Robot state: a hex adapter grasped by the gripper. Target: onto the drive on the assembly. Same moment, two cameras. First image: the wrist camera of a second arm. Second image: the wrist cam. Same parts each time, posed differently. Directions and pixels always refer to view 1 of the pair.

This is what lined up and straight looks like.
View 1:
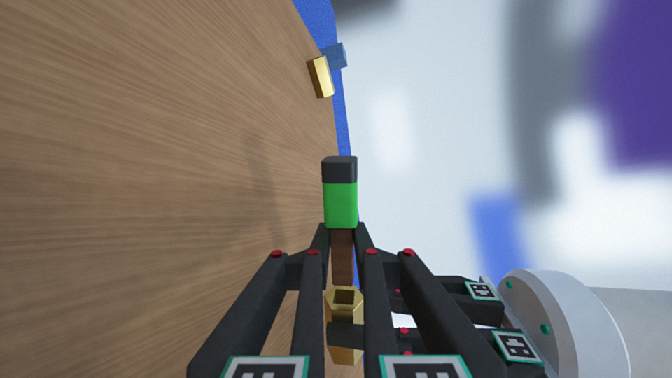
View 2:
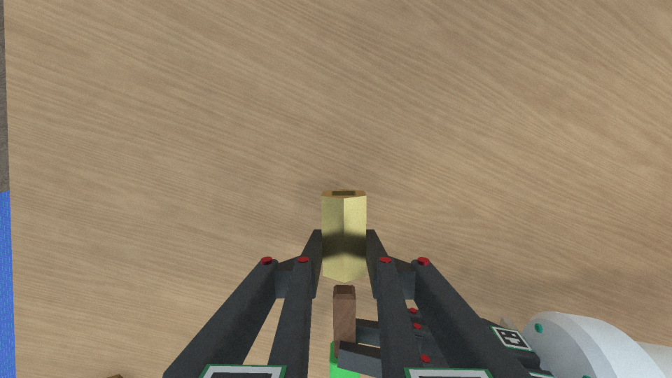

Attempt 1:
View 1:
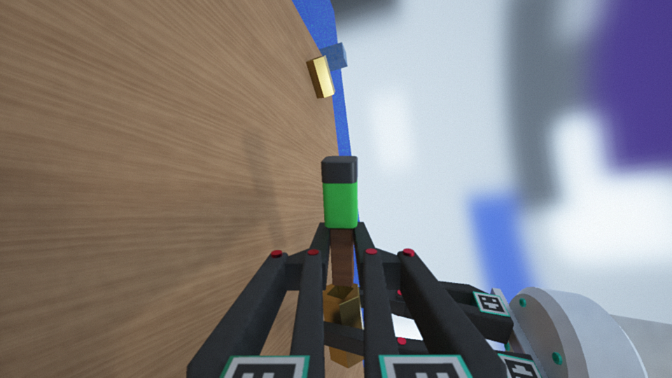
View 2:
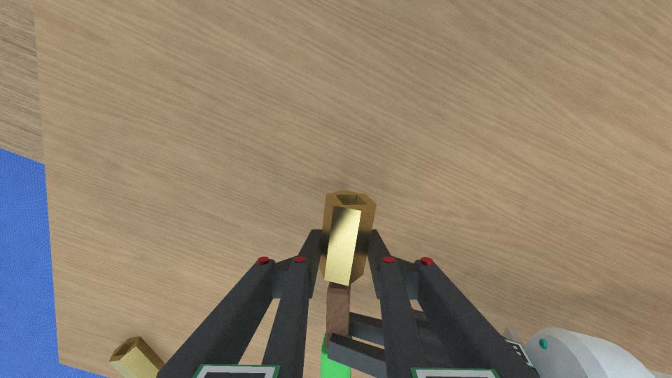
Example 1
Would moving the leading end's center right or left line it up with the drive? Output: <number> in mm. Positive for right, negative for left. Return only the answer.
2
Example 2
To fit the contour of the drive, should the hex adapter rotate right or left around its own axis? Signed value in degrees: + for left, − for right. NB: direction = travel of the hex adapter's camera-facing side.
-26
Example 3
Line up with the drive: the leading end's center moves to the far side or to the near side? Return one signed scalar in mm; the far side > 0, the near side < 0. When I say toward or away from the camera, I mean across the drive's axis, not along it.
0
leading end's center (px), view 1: (340, 291)
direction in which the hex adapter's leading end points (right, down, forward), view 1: [-0.13, -0.97, -0.18]
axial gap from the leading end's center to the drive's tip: 8 mm
